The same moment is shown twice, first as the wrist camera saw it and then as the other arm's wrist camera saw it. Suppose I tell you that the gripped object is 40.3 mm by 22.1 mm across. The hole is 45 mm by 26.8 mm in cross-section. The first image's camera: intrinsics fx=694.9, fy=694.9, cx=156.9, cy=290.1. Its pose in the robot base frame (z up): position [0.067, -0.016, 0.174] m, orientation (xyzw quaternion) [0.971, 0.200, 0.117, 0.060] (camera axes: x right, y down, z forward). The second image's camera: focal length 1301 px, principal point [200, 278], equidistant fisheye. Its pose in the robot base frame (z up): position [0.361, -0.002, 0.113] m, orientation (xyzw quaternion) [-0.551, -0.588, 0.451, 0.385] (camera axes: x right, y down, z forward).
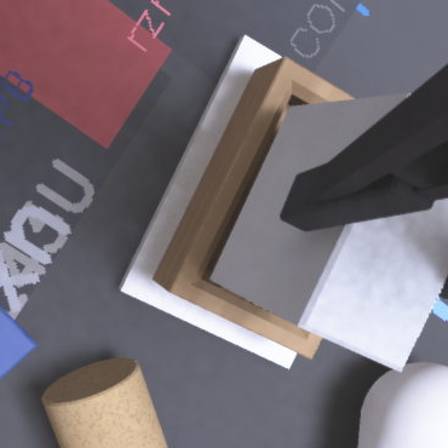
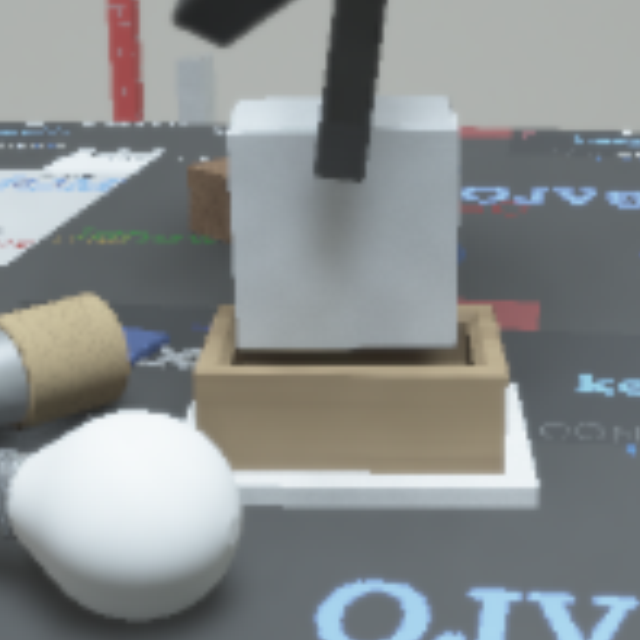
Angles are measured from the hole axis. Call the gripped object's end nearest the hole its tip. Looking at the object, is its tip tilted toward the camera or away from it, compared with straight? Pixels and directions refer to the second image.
away
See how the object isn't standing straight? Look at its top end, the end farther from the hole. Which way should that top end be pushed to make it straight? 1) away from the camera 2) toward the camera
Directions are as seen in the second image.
1
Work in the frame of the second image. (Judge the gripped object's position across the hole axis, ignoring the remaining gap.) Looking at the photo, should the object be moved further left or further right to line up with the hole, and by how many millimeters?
Further right, 1.2 mm
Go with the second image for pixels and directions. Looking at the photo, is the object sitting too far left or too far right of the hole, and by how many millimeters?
Too far left, 1.2 mm
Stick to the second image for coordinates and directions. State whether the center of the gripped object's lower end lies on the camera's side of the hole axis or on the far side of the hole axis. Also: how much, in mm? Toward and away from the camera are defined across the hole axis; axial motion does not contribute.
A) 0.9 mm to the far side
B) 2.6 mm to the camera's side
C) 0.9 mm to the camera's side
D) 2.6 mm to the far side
D
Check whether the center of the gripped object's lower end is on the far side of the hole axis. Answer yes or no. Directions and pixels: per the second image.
Yes
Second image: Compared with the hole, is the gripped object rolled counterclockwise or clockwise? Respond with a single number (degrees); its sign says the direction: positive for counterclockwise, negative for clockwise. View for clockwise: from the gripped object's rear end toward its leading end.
2
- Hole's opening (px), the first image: [299, 214]
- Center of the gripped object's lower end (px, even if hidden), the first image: [289, 214]
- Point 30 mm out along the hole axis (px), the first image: [366, 223]
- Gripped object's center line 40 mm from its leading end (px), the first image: [398, 237]
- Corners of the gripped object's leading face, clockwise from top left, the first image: [289, 111], [363, 153], [288, 311], [212, 276]
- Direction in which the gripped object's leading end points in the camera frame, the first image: [-0.27, -0.20, 0.94]
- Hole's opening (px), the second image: [353, 336]
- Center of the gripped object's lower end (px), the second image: [347, 326]
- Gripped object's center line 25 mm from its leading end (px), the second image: [344, 203]
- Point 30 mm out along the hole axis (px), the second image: [351, 182]
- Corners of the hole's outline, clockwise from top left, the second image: [243, 313], [467, 313], [475, 362], [227, 361]
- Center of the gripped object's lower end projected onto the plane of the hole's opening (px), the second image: [347, 331]
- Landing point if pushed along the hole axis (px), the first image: [287, 214]
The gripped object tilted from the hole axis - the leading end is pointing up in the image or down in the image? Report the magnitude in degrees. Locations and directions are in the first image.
Up, 2 degrees
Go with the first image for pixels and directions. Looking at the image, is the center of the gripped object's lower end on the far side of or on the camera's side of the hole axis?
Camera's side
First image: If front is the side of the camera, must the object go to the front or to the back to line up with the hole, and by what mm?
To the back, 2.9 mm.
